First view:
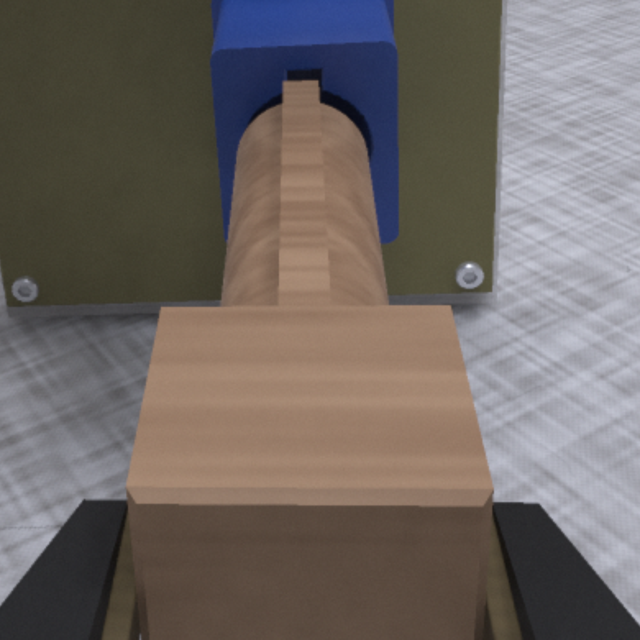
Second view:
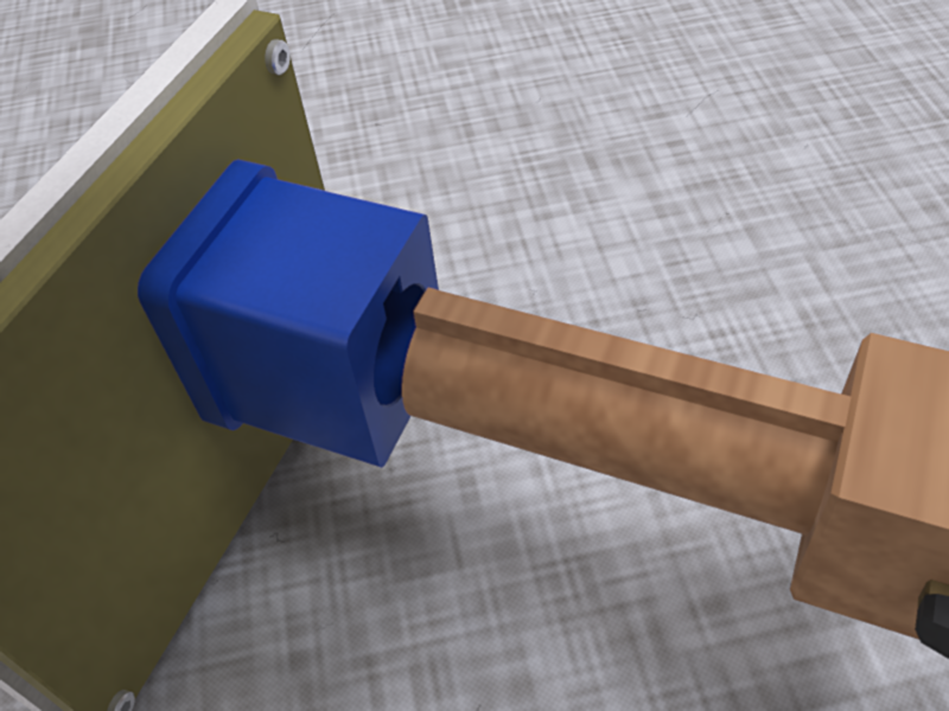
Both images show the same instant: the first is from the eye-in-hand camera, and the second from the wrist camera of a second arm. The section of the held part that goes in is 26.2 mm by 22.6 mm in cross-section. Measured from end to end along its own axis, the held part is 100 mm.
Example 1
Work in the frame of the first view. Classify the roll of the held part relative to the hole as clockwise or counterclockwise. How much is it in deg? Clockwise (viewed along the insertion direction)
Clockwise, 1.6°
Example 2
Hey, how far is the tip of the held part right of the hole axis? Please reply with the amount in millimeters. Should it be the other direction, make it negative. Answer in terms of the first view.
-1.0
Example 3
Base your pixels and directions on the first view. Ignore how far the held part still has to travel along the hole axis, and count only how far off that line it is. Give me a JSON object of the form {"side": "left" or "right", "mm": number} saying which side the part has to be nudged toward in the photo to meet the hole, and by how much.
{"side": "right", "mm": 1.0}
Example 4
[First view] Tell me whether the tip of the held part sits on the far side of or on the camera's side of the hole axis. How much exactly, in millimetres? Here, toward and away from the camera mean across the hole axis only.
Camera's side, 0.5 mm
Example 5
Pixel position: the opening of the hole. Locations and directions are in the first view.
(307, 149)
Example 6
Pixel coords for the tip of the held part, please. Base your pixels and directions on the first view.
(301, 161)
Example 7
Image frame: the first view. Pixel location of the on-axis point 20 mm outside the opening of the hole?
(308, 201)
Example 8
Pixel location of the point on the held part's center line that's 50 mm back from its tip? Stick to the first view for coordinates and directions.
(304, 324)
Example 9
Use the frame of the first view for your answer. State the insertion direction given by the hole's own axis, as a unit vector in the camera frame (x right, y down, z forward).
[0.06, -0.42, 0.91]
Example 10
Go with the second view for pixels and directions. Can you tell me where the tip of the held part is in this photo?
(429, 355)
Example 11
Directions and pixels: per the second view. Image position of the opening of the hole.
(403, 345)
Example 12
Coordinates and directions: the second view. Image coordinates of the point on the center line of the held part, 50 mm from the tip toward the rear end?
(705, 433)
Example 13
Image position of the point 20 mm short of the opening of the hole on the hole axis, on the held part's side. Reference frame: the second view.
(505, 374)
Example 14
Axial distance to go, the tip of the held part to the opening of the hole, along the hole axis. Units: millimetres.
5.8 mm
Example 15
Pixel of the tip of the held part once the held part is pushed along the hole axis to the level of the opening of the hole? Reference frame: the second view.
(400, 347)
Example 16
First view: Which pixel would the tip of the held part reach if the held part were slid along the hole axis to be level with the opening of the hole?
(301, 147)
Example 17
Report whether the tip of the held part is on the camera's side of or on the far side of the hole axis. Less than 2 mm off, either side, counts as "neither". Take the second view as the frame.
neither
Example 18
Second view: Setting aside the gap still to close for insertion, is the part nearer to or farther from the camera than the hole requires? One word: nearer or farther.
nearer
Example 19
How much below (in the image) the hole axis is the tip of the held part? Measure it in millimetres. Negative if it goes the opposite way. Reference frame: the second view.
0.5
